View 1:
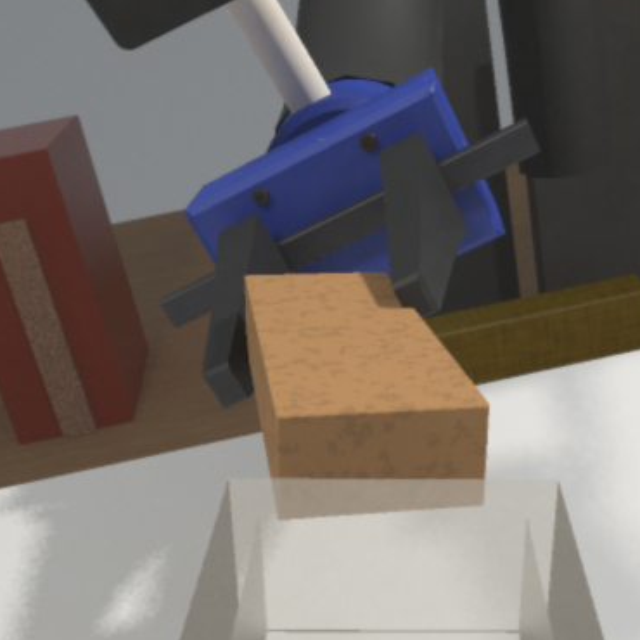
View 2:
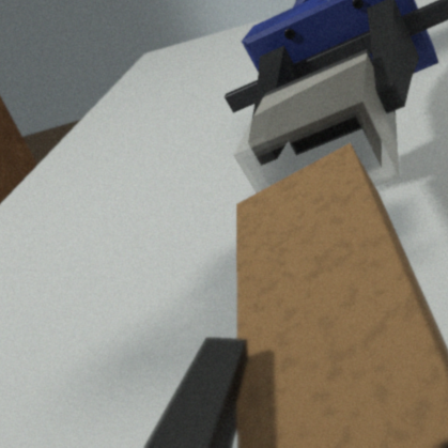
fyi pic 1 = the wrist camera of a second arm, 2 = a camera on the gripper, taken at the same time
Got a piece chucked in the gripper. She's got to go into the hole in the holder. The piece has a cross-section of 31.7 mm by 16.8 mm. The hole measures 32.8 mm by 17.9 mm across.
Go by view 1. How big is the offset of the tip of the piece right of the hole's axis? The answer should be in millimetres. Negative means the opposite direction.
-1.4
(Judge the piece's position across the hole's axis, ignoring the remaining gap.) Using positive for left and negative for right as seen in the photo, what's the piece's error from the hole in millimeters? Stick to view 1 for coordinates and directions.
+1.4 mm
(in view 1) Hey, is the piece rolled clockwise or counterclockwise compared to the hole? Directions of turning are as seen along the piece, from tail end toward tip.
Counterclockwise
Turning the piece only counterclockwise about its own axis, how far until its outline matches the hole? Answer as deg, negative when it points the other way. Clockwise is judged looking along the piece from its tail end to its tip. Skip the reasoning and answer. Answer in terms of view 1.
-2
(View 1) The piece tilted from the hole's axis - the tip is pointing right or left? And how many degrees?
11° right
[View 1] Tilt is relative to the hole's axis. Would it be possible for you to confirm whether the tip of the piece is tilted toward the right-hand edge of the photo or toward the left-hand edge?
It is tilted toward the right-hand edge.
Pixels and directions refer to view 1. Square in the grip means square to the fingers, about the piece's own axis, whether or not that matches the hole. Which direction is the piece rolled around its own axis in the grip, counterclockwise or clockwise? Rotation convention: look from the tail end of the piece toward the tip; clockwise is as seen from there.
Counterclockwise
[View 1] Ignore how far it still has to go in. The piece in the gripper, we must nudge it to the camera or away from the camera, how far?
Away from the camera, 2.0 mm.
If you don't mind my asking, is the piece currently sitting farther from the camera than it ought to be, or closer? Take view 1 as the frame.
closer
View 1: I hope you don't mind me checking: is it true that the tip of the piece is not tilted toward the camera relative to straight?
No
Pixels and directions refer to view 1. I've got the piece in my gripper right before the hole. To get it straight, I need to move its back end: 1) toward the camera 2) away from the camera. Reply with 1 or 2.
1
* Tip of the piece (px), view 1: (384, 463)
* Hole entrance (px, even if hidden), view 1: (393, 564)
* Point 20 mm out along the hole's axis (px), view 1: (393, 483)
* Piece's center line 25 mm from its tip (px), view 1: (357, 402)
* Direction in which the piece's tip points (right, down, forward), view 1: [0.19, 0.34, -0.92]
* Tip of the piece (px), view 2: (309, 198)
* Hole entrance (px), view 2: (316, 166)
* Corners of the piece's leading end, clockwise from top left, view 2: (236, 203), (350, 142), (379, 193), (270, 251)
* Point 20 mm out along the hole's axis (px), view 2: (309, 201)
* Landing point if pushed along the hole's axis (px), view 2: (318, 159)
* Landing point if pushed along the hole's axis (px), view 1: (382, 551)
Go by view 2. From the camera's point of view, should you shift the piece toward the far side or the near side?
The far side
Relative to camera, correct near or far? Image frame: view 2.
Far
